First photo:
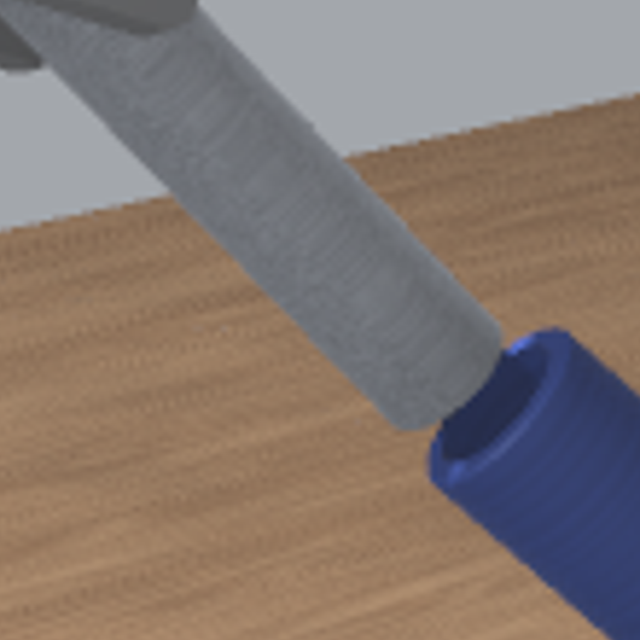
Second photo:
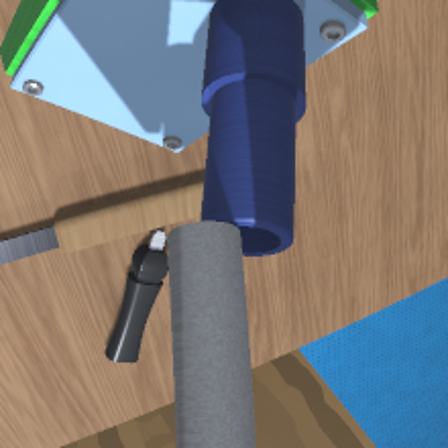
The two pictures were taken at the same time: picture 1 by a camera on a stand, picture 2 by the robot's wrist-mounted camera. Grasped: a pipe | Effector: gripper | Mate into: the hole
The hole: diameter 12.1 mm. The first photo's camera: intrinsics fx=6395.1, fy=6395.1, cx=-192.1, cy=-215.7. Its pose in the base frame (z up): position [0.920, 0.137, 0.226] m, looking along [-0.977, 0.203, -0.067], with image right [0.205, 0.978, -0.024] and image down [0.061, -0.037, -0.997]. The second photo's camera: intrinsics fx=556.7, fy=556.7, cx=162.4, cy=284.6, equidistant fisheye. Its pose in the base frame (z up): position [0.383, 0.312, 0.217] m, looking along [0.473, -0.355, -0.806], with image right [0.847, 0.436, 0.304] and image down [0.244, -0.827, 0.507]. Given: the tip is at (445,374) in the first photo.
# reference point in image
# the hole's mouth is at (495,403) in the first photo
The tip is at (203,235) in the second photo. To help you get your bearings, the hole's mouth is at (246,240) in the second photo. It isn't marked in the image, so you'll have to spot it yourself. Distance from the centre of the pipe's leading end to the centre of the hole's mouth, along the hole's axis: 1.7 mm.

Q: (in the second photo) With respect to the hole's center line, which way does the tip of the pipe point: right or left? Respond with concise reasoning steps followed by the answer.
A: Tip at (203,235)
30 mm back along its center line: (215,423)
If it were straight, that would be at (184,422)
The difference has a component of 30.8 px right
At about 6.69 px/mm, that's 30.8 / 6.69 = 4.6 mm
Its rear end leans asin(4.6 / 30) = 9° that way, so its tip points left
Answer: Left

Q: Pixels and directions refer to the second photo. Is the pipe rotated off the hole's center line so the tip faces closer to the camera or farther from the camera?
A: Closer

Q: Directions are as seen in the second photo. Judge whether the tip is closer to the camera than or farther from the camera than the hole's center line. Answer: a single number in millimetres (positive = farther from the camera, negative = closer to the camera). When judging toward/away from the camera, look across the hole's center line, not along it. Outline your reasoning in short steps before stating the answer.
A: The second photo: tip at (203,235), hole at (246,240)
The first photo: tip at (445,374), hole at (495,403)
Let g be the gap along the axis, d the offset away from the second photo's camera, and s the offset to the right in the second photo
s ≈ -7.1 mm
In the second photo it looks -0.4 mm out along the axis: 0.93 g + 0.37 d + 0.02 s = -0.4
In the first photo it looks 0.9 mm across the axis (down is positive): 0.76 d - 0.66 s = 0.9
Solving: g = 1.7 mm, d = -5.0 mm
Answer: -5.0
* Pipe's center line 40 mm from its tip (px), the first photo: (130,42)
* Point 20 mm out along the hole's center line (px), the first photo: (314,243)
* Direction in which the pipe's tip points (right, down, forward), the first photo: [0.65, 0.68, 0.32]
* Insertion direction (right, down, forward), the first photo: [0.73, 0.65, 0.19]
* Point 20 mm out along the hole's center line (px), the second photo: (237,356)
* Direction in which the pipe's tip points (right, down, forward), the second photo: [-0.04, -0.96, 0.27]
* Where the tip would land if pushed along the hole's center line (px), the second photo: (204,225)
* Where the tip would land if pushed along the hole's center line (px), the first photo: (461,388)

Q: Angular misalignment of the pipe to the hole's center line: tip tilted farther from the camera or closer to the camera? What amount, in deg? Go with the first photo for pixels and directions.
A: Farther, 8°

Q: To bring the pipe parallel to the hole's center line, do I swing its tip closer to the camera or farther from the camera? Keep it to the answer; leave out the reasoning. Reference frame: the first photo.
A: Closer
